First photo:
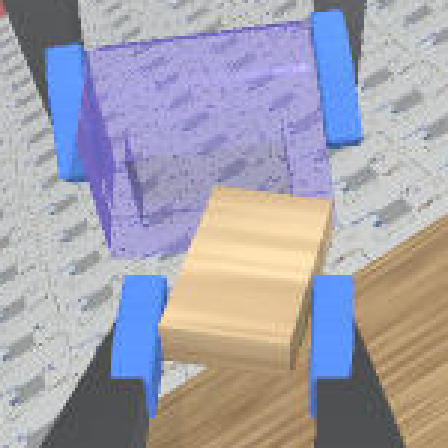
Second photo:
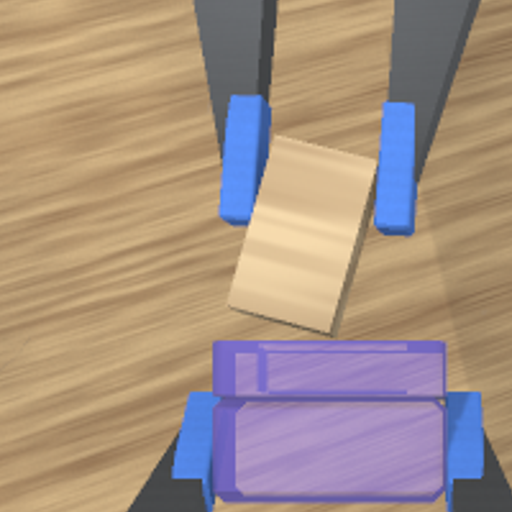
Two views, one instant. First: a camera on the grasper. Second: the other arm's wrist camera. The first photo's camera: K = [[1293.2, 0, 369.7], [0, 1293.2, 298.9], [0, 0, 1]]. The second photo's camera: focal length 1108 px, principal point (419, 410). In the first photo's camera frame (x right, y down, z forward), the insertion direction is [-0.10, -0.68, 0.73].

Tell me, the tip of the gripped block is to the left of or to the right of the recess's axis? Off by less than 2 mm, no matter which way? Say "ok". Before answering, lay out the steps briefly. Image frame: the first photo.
Tip at (274, 210), recess at (211, 184)
Gap along the axis ≈ 4.4 mm
Pushed straight in, it lands at (273, 192)
Its miss has a component of 61.7 px to the right
Scale that way ≈ 6.79 px/mm
Offset = 61.7 / 6.79 = 9.1 mm
Final answer: right

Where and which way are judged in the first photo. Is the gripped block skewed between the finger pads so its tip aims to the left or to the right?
right

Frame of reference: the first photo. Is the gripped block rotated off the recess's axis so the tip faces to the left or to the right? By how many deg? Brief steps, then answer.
Tip at (274, 210)
20 mm back along its center line: (241, 306)
If it were straight, that would be at (280, 303)
The difference has a component of 39.4 px to the left
At about 7.42 px/mm, that's 39.4 / 7.42 = 5.3 mm
Its back end leans asin(5.3 / 20) = 15° that way, so its tip points to the right
Final answer: right, 15°

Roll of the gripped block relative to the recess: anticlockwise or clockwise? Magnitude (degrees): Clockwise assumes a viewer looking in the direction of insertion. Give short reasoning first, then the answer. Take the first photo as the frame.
Across its tip, its midline runs from (216, 203) to (332, 217)
Matched to the recess, that would run from (217, 207) to (332, 213)
So it's rolled about 6° clockwise
Final answer: clockwise, 6°

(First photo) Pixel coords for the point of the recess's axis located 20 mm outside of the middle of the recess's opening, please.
(211, 274)

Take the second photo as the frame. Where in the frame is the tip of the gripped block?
(281, 322)

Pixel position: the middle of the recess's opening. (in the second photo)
(334, 347)

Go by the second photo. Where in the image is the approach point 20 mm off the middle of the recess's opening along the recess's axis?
(335, 222)

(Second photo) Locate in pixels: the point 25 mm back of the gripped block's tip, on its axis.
(324, 174)

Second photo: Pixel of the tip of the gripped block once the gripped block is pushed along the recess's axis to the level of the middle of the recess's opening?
(281, 349)
